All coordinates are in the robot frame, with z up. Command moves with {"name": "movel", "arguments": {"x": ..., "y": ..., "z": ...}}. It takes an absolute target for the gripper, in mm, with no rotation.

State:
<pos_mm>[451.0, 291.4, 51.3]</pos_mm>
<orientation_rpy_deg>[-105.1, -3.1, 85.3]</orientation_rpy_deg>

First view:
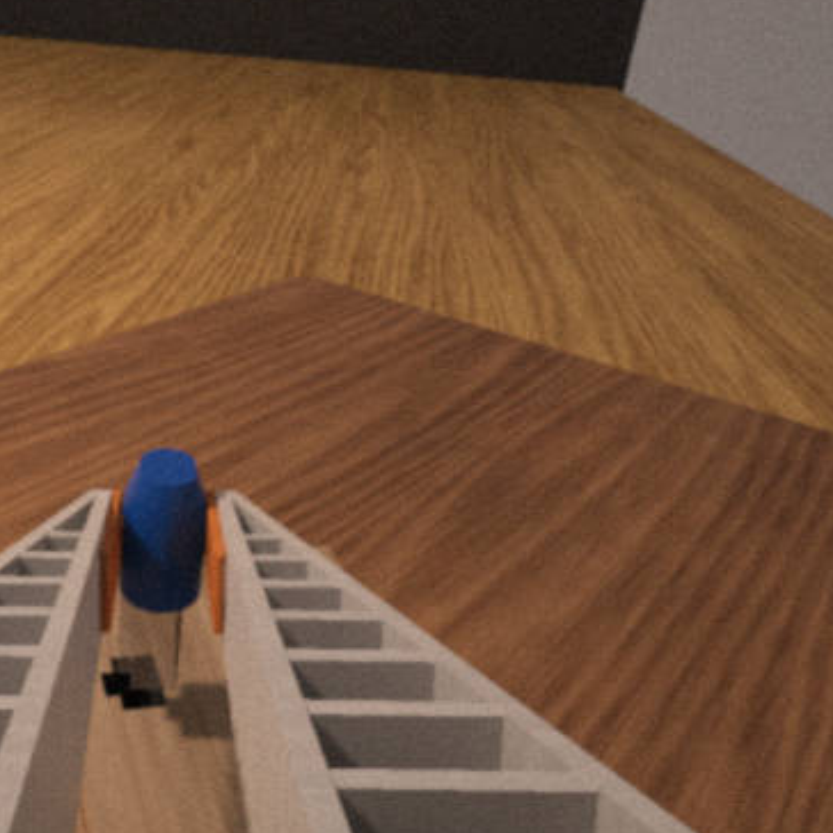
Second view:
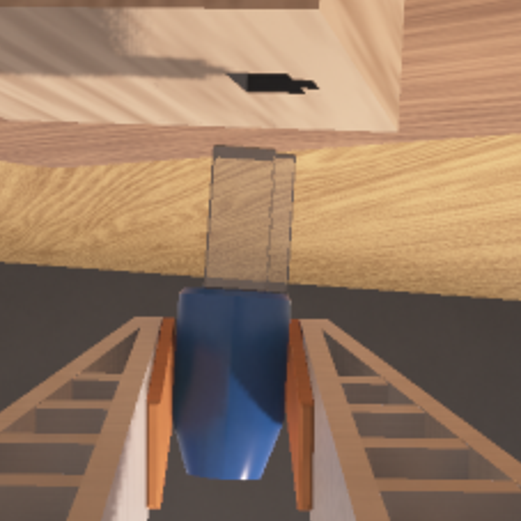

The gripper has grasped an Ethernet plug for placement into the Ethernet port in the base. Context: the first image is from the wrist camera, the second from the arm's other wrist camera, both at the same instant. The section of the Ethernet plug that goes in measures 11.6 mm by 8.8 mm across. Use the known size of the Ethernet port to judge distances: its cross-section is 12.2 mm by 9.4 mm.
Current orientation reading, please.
[-105.1, -3.1, 85.3]
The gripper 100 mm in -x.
{"name": "movel", "arguments": {"x": 351.0, "y": 291.4, "z": 51.3}}
